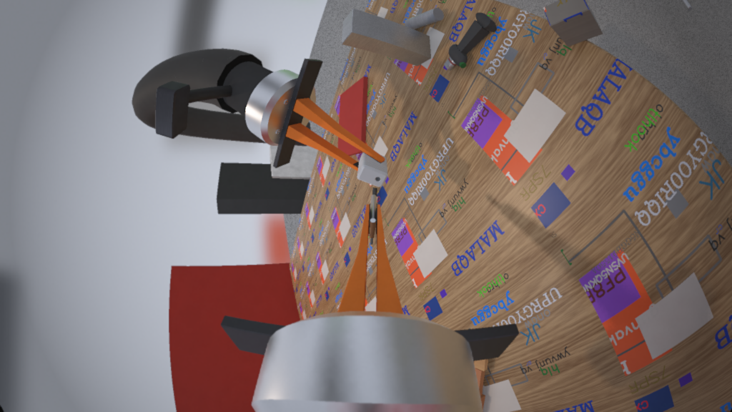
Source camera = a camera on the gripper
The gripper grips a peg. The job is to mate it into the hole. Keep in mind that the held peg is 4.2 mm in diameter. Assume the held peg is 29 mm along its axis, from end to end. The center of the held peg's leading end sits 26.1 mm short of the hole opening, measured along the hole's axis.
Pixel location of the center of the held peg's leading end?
(373, 196)
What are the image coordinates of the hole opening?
(377, 179)
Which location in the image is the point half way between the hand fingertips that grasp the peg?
(373, 208)
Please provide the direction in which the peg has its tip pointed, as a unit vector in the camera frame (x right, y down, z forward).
[0.04, -0.59, 0.81]
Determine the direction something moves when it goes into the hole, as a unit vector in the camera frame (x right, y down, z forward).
[0.03, -0.59, 0.81]
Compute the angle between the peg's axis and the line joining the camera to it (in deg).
34.6°
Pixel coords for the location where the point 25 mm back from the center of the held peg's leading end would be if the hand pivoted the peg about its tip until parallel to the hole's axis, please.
(373, 217)
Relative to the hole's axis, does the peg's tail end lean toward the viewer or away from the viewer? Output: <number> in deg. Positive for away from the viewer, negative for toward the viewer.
-0.3
